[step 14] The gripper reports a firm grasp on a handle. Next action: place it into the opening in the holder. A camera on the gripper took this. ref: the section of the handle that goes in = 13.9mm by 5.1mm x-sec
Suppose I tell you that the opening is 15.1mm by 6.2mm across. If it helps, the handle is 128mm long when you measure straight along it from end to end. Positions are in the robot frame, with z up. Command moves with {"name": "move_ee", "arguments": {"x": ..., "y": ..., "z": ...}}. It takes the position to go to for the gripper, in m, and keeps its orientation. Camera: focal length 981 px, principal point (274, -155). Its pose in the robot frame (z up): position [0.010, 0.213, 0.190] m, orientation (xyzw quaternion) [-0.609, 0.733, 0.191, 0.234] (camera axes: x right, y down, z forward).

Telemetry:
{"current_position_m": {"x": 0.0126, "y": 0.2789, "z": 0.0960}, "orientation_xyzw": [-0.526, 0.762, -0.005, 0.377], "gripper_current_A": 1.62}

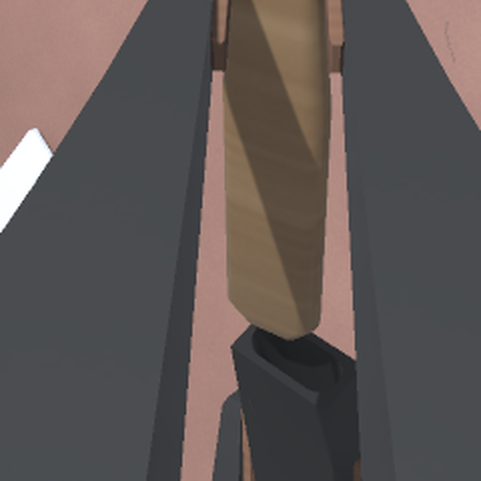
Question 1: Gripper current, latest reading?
1.62 A

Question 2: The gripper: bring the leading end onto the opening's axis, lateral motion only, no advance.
{"name": "move_ee", "arguments": {"x": 0.0121, "y": 0.2764, "z": 0.0952}}
